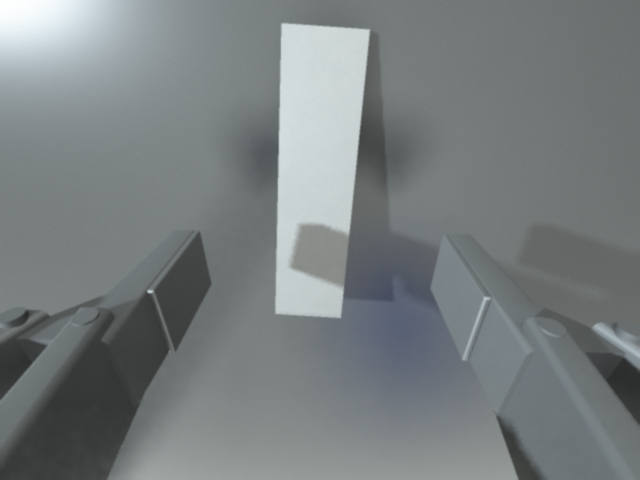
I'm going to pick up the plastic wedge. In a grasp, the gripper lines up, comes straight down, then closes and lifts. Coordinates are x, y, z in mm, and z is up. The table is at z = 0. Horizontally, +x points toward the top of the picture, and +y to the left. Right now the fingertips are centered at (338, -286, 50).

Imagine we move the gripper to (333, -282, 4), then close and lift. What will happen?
It's held firmly, and lifts cleanly.

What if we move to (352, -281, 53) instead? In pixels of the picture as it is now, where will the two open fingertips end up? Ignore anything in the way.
(177, 225) and (431, 228)

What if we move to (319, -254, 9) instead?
(177, 244) and (336, 246)

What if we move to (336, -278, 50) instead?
(183, 262) and (410, 266)

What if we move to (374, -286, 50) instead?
(182, 151) and (460, 154)

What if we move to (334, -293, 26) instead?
(245, 234) and (435, 237)

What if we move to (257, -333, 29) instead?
(337, 365) and (486, 368)
